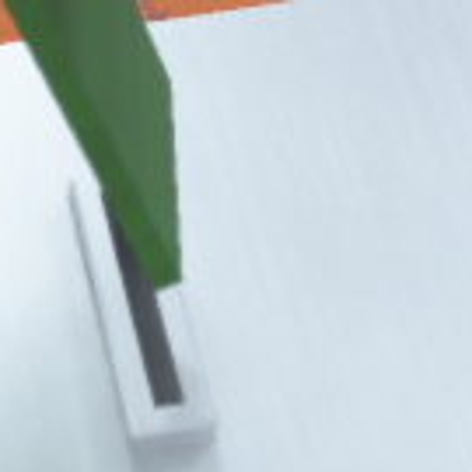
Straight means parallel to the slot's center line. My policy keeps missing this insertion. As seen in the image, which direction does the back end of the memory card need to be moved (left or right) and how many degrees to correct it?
Right, 29 degrees

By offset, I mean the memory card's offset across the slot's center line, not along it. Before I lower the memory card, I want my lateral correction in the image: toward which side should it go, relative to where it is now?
The left.

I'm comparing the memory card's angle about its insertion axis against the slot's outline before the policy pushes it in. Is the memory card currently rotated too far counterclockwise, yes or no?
No.

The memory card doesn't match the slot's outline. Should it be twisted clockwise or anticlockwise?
anticlockwise

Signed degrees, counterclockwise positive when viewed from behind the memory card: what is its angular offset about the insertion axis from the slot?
-9

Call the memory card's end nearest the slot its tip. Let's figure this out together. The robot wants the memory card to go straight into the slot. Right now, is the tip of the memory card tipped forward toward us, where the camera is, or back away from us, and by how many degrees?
Forward toward us, 3 degrees.
